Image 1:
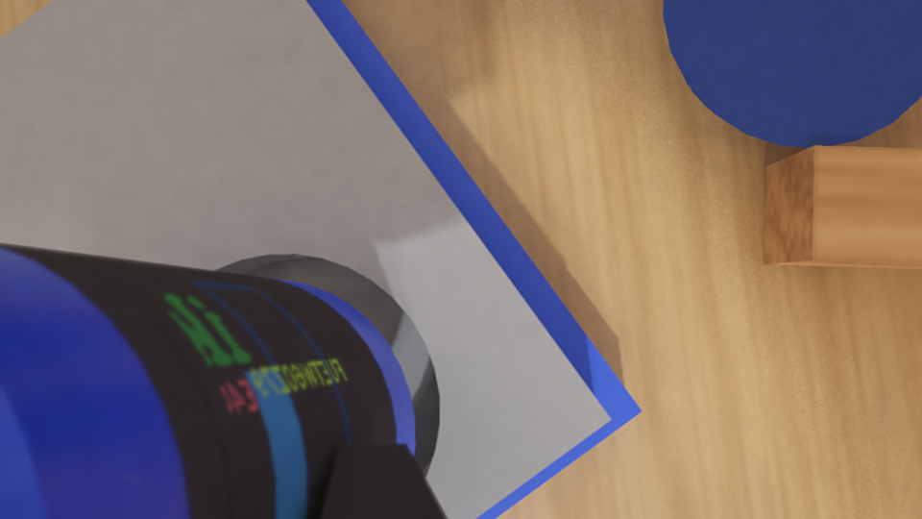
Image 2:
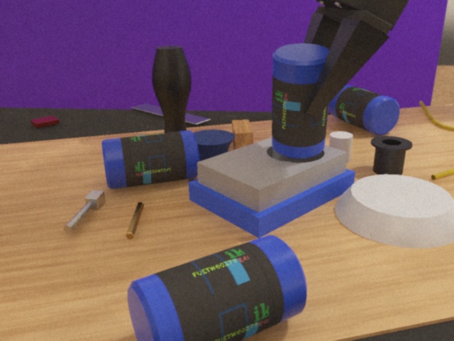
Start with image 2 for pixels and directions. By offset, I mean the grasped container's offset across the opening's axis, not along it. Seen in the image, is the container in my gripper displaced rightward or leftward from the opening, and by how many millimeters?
Rightward, 1.8 mm

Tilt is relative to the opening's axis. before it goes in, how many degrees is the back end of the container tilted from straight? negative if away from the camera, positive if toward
+10°

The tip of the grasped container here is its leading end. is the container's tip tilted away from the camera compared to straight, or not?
yes
